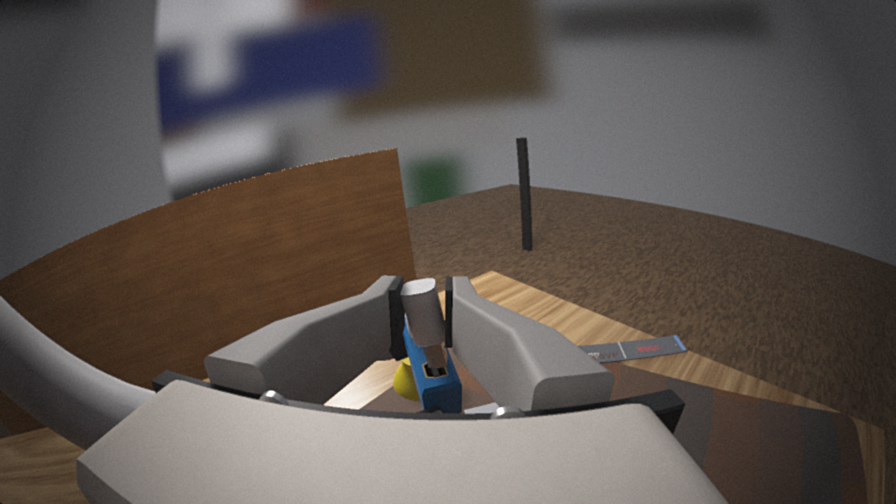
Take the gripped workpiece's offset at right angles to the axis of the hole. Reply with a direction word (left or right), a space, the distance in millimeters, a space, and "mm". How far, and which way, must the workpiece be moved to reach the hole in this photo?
left 1.7 mm
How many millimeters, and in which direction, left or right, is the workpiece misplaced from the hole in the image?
1.7 mm, right
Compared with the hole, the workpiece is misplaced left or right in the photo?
Right
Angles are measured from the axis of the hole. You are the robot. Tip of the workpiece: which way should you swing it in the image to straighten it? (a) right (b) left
b
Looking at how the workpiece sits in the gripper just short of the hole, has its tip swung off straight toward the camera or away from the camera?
Its tip has swung 16.2° toward the camera.
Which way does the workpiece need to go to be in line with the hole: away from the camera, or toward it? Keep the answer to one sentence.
It needs to go away from the camera.
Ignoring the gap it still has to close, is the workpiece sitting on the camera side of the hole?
Yes
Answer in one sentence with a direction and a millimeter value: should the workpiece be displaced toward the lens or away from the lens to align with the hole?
It should be displaced 0.9 mm away from the lens.
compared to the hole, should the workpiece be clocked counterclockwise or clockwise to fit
counterclockwise
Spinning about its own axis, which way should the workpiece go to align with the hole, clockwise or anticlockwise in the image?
It should go anticlockwise.
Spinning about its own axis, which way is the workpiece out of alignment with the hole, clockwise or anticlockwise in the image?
It's out clockwise.
